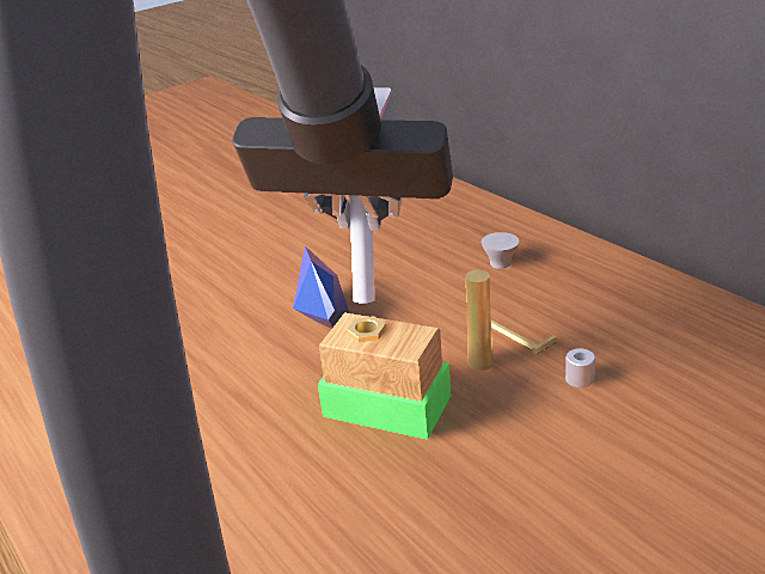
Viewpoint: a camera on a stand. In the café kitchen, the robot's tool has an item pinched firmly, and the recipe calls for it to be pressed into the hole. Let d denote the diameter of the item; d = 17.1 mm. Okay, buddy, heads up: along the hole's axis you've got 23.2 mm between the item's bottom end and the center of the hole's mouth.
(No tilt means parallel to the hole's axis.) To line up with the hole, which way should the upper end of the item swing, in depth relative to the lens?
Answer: Toward the lens
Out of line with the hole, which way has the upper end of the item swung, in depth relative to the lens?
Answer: Away from the lens
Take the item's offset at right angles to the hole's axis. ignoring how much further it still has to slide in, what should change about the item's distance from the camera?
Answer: make it closer
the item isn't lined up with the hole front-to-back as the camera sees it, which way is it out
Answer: back, away from the camera
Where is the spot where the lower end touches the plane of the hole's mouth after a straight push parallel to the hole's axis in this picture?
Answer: (367, 323)
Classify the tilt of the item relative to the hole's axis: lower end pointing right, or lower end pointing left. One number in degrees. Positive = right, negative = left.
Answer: -5
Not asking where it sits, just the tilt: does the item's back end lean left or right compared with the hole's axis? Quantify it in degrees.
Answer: right, 5°
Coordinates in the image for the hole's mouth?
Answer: (366, 326)
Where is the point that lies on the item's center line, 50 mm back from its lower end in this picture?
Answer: (361, 238)
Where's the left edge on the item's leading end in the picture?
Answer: (353, 300)
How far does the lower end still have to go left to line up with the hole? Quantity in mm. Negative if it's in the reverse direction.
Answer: 0.8
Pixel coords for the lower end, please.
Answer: (364, 299)
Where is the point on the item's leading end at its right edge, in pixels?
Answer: (374, 299)
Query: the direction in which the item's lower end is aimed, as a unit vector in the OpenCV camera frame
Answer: [0.03, 0.96, 0.29]
